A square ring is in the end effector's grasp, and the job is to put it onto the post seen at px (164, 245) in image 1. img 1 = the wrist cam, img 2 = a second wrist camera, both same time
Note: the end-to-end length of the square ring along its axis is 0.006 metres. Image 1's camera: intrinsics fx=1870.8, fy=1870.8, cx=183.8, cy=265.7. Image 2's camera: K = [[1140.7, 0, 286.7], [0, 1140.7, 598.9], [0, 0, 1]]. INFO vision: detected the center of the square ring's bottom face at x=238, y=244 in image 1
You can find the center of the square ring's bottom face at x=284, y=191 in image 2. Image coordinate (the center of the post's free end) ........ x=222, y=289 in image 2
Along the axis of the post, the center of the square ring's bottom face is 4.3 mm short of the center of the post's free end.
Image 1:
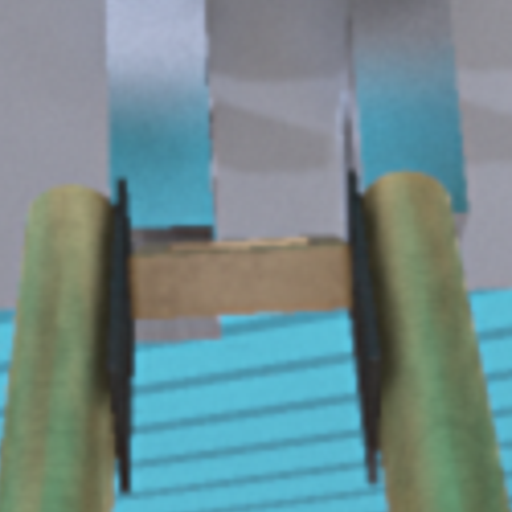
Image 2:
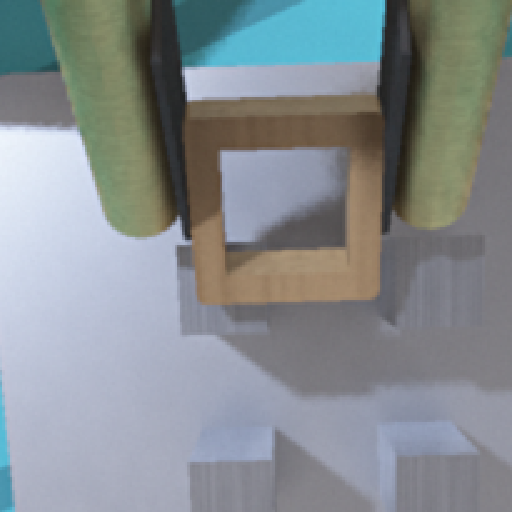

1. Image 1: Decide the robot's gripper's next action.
Swing the square ring's tail end 24° nearer to the camera, pivoting on its leading end. Move the square ring 7 mm to the left and 10 mm further from the camera. Then push it straight on.

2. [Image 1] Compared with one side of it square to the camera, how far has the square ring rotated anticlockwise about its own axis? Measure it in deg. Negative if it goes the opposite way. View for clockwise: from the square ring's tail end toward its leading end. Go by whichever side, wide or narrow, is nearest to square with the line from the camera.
0
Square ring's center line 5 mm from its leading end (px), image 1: x=241, y=296
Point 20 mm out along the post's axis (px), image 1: x=169, y=435
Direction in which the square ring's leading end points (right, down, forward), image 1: [-0.05, -1.00, -0.05]
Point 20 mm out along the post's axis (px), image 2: x=212, y=297
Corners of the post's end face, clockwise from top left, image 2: x=175, y=244, x=264, y=241, x=268, y=332, x=181, y=335
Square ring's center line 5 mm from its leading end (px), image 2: x=285, y=210
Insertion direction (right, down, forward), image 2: [-0.01, -0.30, 0.95]
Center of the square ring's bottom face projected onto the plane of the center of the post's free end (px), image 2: x=284, y=193
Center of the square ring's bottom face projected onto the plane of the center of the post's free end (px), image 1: x=236, y=203
